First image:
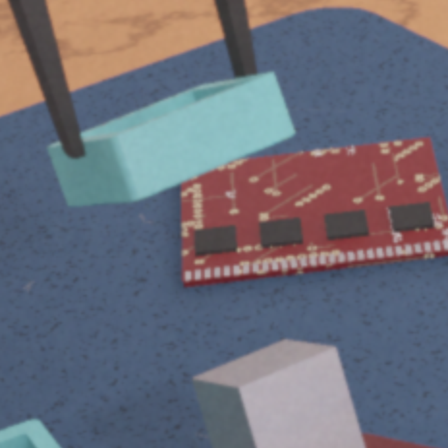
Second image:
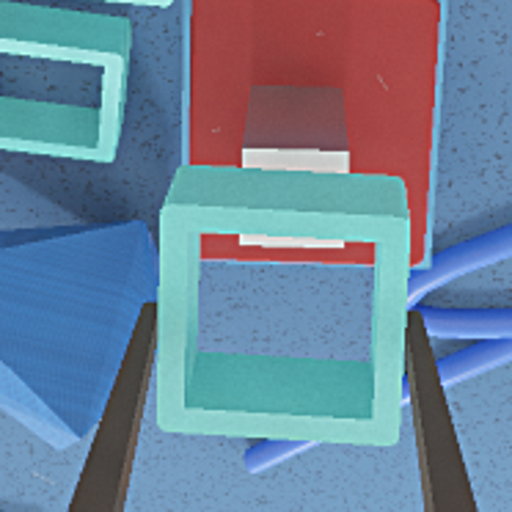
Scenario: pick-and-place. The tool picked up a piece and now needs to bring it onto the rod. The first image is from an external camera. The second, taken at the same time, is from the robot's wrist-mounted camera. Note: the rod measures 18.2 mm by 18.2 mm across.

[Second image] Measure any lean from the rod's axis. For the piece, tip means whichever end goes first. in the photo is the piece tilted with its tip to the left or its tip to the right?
right

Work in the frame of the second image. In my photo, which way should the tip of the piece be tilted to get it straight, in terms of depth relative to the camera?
Toward the camera

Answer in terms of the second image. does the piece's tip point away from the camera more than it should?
yes

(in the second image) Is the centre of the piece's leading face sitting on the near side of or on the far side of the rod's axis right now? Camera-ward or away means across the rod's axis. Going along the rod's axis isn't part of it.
near side

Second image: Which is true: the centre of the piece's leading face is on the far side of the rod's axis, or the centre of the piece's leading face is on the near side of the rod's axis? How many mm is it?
8.3 mm to the near side

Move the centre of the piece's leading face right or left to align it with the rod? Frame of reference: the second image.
right

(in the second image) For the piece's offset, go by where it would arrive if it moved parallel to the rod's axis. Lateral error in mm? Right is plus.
-0.8 mm
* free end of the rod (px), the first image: (262, 362)
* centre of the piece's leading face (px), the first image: (180, 171)
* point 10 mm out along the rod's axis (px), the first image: (245, 304)
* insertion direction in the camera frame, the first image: [0.28, 0.96, 0.09]
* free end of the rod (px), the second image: (293, 198)
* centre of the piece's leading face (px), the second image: (286, 276)
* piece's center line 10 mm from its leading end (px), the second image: (281, 322)
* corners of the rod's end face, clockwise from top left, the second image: (242, 148), (348, 151), (344, 248), (239, 244)
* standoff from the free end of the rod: 33.1 mm
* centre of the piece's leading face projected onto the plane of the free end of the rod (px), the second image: (290, 154)
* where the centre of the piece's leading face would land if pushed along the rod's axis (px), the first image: (236, 360)
